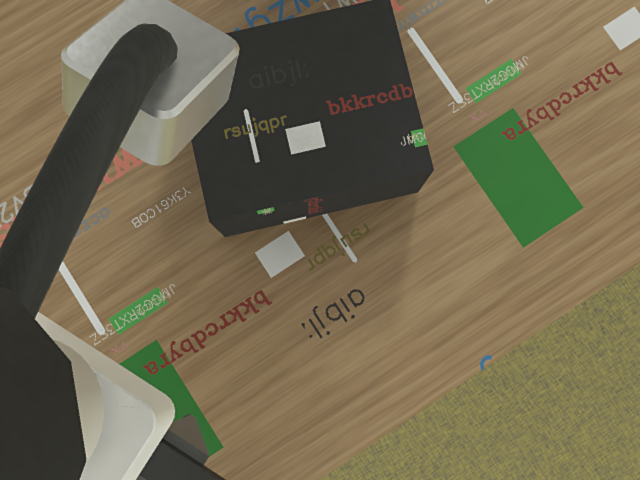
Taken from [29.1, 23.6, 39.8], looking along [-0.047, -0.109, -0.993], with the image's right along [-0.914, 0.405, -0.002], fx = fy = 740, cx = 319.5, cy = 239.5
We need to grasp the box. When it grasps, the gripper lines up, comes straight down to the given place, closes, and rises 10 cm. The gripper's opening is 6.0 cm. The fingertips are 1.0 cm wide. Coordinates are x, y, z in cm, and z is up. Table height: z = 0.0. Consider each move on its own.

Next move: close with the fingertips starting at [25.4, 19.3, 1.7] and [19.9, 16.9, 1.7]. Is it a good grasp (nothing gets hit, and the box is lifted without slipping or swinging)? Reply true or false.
false

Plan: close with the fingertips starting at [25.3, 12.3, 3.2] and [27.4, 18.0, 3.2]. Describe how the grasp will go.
A finger hits the box on the way in.

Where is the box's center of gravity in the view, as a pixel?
[302, 123]
